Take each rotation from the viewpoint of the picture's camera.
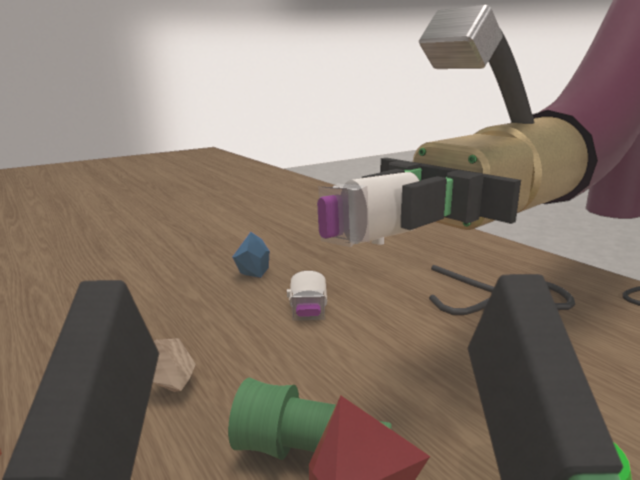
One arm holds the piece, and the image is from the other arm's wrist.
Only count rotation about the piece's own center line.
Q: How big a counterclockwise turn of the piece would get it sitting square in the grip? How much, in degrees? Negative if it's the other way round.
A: -7.3
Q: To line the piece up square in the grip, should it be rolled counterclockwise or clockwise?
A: Clockwise
